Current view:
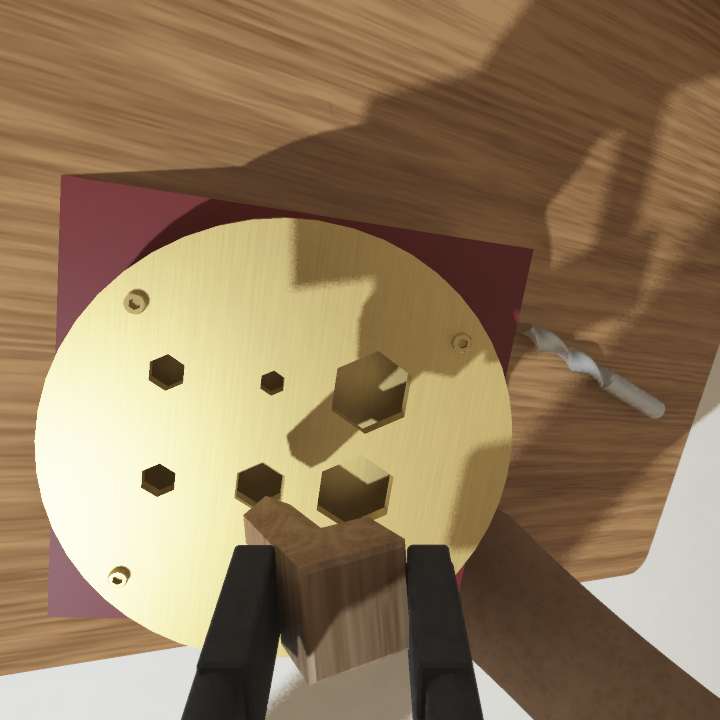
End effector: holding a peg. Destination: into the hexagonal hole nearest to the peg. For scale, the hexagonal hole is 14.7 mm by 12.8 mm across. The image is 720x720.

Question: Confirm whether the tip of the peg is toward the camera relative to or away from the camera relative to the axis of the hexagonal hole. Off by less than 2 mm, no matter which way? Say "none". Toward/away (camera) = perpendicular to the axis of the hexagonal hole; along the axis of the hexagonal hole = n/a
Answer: none

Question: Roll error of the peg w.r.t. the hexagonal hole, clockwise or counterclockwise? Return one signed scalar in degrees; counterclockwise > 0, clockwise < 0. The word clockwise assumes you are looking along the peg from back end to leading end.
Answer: +10.1

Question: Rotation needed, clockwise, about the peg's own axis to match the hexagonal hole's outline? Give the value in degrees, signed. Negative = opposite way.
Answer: +10.1

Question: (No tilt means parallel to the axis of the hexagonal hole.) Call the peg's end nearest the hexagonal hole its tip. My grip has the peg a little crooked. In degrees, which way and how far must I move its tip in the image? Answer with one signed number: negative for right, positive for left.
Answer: -16.4°

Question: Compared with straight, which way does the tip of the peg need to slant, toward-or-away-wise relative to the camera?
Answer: Toward the camera

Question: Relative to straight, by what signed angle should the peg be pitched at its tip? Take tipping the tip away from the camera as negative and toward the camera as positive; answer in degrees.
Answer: +13.3°
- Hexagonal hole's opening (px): (259, 487)
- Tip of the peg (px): (268, 523)
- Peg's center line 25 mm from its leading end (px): (301, 555)
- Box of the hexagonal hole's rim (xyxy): [236, 465, 283, 508]
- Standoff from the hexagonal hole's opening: 19.9 mm
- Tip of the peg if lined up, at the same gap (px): (259, 523)
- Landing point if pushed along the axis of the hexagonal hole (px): (268, 487)
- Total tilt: 21.0°
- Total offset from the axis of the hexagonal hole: 2.4 mm
